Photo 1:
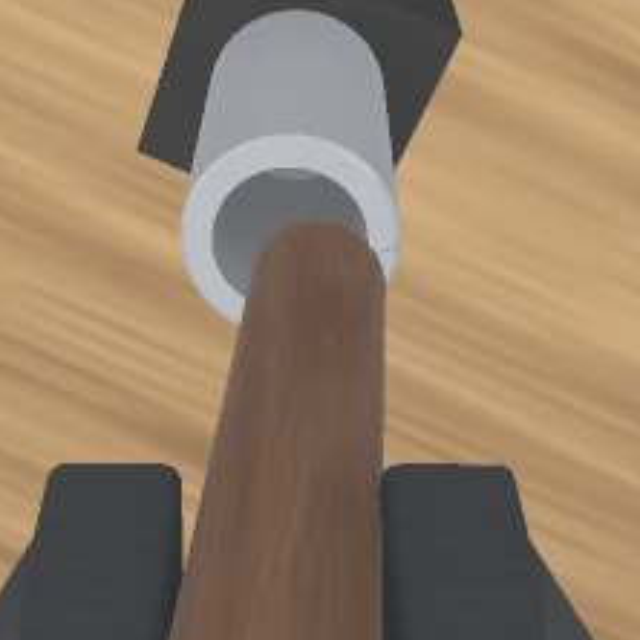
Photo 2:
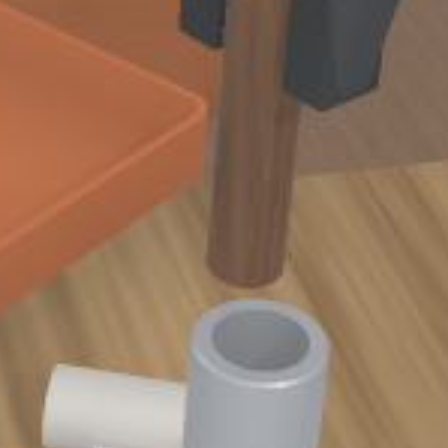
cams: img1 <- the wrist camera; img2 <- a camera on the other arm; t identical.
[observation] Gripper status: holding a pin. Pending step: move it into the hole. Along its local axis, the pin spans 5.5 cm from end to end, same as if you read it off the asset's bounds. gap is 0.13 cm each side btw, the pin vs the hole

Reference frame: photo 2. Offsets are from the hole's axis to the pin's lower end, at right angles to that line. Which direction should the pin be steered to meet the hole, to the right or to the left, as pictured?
It should be steered to the right.
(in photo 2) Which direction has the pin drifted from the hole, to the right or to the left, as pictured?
It has drifted to the left.
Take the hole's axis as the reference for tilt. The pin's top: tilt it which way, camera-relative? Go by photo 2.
Away from the camera.
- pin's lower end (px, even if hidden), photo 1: (318, 281)
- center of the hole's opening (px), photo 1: (289, 240)
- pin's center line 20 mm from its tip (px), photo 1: (301, 423)
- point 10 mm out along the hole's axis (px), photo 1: (286, 301)
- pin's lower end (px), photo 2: (244, 267)
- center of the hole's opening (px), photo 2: (260, 339)
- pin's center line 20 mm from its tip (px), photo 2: (257, 130)
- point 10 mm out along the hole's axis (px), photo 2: (267, 272)
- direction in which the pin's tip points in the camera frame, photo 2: [-0.03, 0.82, 0.57]
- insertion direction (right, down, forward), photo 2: [-0.04, 0.85, 0.52]
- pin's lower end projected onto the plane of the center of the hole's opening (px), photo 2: (238, 335)
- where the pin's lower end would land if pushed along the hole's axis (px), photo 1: (318, 220)
